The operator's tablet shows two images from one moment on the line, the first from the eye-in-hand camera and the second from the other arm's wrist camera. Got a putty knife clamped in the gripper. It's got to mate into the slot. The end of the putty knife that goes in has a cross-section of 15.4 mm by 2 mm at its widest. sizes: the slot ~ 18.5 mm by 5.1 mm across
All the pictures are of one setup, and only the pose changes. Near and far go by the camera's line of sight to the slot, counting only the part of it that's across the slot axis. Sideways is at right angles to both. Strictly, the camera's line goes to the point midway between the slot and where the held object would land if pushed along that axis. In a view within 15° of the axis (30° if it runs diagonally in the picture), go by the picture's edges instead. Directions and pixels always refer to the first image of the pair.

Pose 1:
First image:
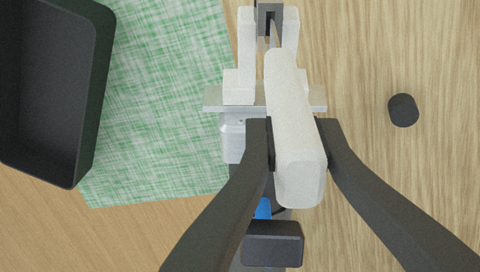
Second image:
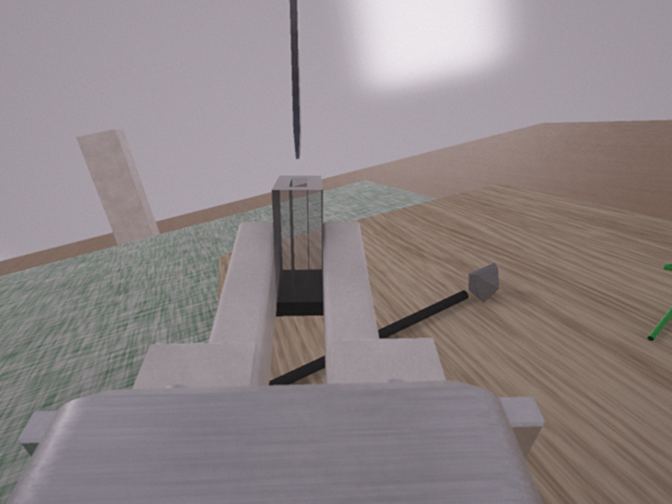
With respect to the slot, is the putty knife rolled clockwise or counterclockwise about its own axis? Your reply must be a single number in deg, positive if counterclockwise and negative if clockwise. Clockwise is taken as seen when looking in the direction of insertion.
0
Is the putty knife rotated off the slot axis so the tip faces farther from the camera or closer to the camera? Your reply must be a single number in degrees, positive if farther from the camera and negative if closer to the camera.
0
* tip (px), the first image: (270, 31)
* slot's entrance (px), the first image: (270, 27)

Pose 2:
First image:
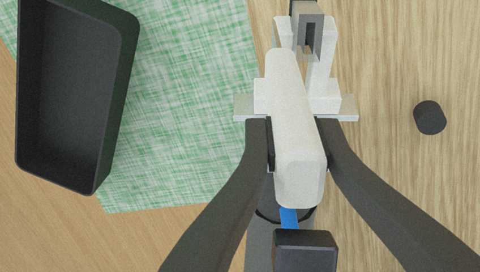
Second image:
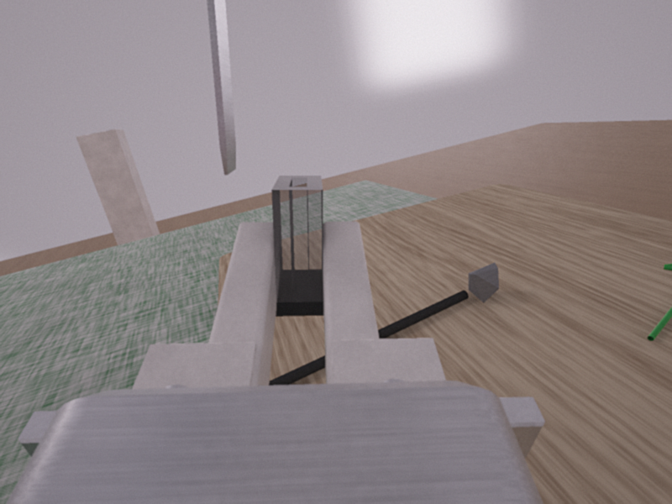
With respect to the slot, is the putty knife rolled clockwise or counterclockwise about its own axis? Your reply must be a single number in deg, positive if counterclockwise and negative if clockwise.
0
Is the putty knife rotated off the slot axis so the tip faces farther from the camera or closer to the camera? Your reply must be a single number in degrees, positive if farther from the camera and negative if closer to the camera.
0
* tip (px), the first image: (272, 31)
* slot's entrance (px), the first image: (309, 38)

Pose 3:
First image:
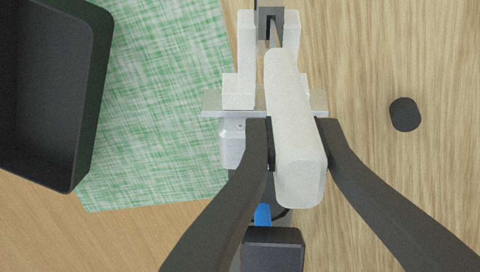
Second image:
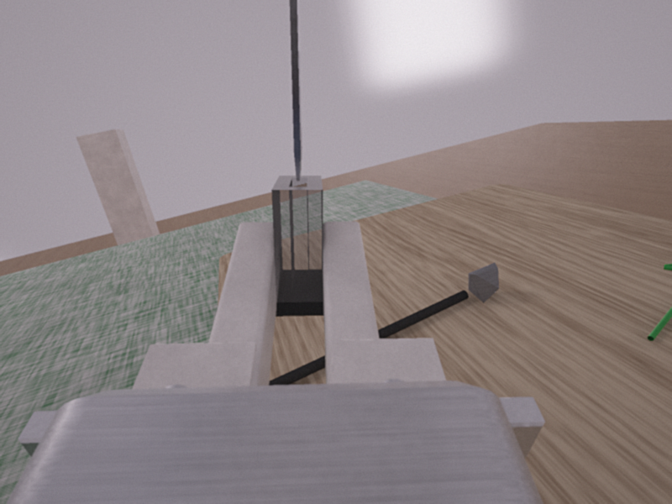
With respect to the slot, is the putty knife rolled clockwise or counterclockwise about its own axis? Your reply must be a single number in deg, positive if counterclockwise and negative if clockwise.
0
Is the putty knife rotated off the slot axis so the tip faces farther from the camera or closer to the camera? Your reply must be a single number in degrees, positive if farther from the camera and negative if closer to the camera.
0
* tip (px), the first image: (270, 31)
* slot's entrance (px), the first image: (270, 32)

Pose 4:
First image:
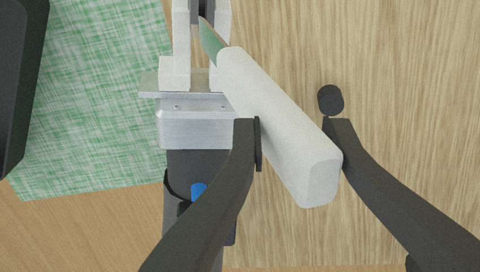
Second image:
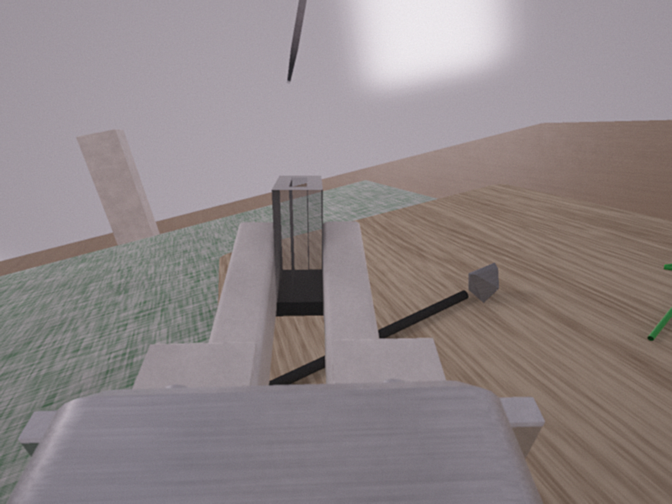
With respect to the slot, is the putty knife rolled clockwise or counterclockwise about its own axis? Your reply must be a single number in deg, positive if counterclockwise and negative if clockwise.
4
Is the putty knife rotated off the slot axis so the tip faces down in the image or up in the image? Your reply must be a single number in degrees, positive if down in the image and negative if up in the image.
-1
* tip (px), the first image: (199, 29)
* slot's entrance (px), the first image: (202, 15)

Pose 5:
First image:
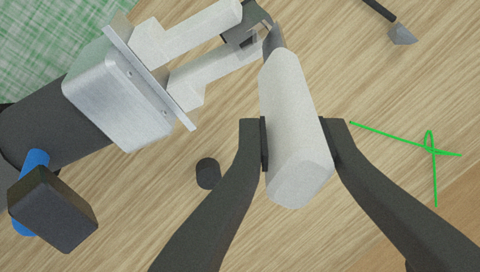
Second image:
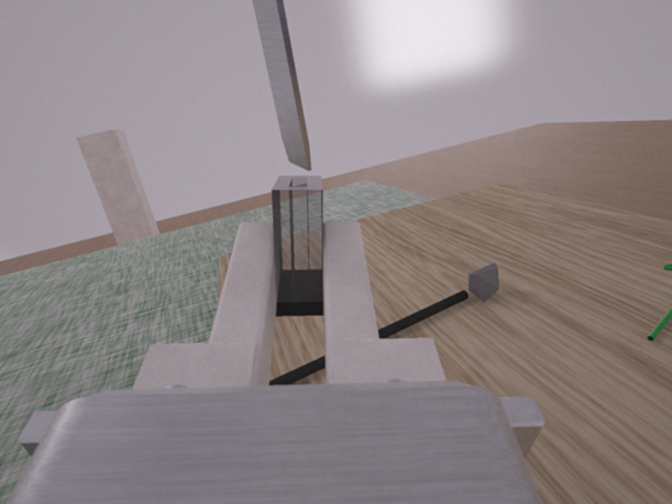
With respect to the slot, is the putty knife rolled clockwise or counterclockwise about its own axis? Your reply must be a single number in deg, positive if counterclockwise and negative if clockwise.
28
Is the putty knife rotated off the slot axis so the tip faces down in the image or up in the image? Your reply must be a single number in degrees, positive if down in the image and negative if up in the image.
2
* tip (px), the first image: (270, 31)
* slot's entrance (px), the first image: (254, 38)

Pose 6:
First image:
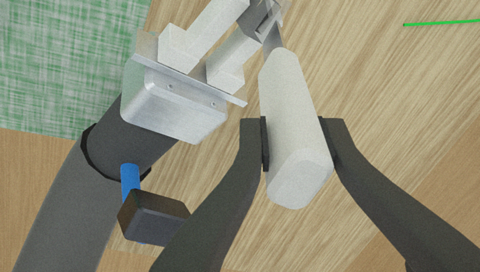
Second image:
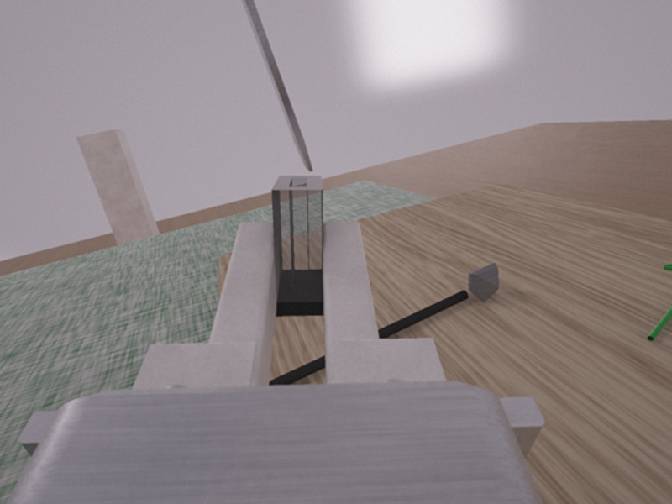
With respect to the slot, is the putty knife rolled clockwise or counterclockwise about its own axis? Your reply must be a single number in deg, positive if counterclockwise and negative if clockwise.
7
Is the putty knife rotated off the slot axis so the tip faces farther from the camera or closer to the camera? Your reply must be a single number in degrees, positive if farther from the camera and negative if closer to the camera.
18
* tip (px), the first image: (270, 31)
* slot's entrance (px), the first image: (267, 19)
